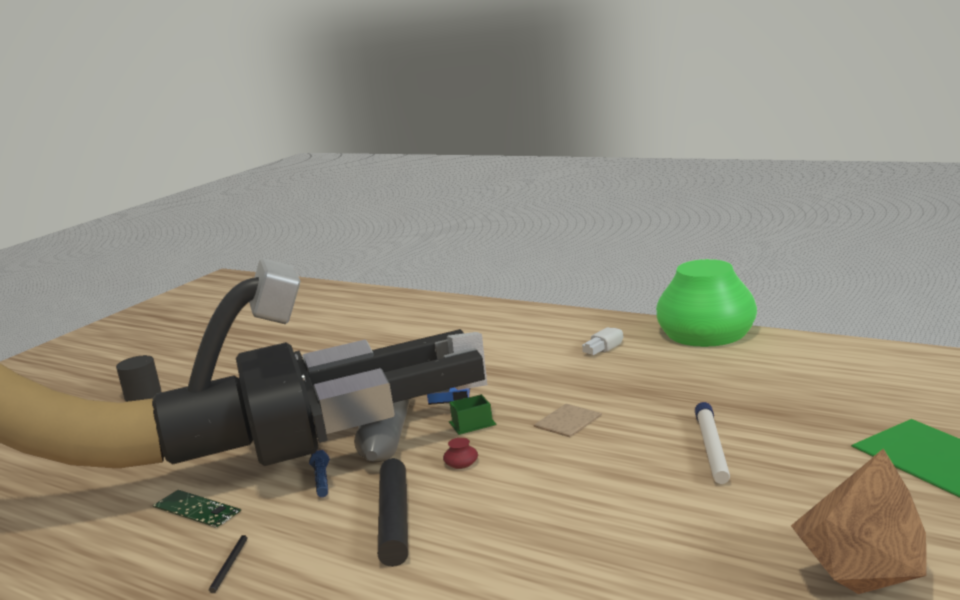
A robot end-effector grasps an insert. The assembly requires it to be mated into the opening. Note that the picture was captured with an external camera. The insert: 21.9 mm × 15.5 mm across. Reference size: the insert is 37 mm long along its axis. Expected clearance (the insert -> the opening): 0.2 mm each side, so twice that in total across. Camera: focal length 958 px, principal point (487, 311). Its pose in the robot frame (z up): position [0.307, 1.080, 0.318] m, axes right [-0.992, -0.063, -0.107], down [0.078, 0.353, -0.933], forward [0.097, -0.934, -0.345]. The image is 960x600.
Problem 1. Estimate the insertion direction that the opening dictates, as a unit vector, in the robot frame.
[0.00, 0.00, -1.00]
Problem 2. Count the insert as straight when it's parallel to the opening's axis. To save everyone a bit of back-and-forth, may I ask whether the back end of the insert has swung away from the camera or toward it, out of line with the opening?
Away
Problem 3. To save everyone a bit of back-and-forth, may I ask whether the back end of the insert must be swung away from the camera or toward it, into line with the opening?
Toward
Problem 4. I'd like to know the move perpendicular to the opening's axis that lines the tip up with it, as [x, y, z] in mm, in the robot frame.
[1.5, 0.1, 0.0]
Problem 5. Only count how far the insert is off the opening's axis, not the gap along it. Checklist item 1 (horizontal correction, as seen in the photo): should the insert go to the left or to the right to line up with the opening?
Left
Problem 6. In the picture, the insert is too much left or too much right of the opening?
Too much right
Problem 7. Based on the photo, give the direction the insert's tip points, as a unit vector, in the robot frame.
[-0.01, 0.24, -0.97]
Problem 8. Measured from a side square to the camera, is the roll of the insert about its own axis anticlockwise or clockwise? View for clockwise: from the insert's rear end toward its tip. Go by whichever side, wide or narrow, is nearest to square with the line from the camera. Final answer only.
anticlockwise
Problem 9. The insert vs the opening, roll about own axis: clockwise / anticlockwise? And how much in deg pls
clockwise, 2 degrees
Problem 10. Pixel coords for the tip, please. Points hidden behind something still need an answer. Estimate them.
(469, 385)
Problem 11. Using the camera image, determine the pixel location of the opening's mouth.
(469, 402)
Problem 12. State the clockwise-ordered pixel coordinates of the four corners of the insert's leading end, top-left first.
(452, 386), (481, 382), (487, 385), (457, 389)
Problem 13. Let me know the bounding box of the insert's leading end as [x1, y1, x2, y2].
[452, 382, 487, 389]
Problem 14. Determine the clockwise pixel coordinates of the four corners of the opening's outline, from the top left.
(451, 402), (480, 394), (487, 403), (458, 410)
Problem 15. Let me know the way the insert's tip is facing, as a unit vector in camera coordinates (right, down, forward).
[0.10, 0.99, 0.11]
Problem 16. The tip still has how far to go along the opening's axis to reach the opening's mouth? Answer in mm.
13 mm
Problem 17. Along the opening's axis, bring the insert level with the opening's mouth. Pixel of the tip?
(471, 402)
